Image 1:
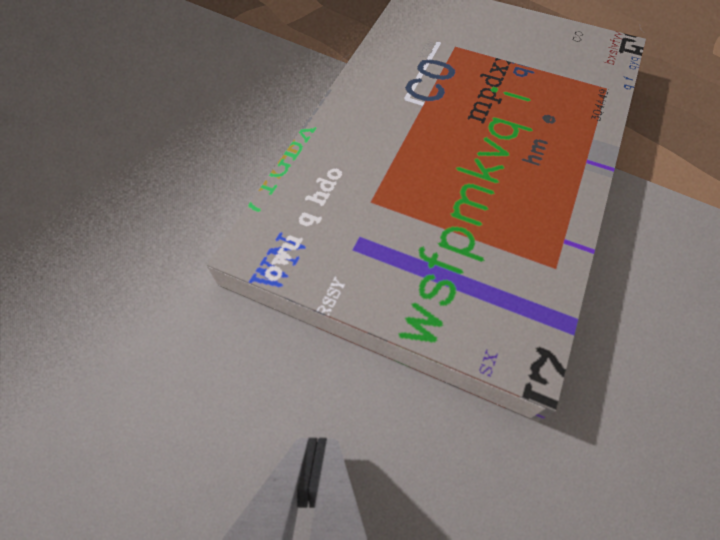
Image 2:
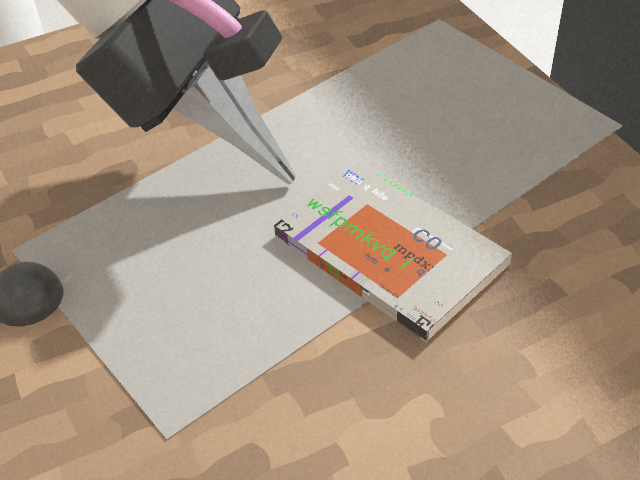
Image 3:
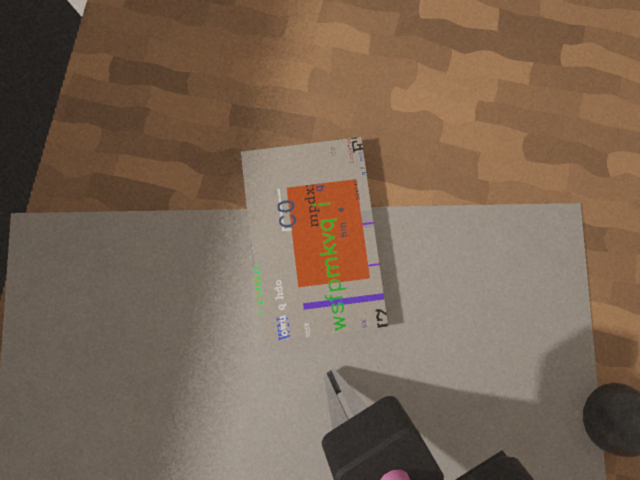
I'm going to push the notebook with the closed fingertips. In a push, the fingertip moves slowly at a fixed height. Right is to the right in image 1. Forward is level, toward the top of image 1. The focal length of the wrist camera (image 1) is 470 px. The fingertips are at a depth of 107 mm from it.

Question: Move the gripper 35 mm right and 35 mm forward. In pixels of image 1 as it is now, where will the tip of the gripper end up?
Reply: (455, 305)

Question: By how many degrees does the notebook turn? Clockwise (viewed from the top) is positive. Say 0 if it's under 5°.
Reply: -7
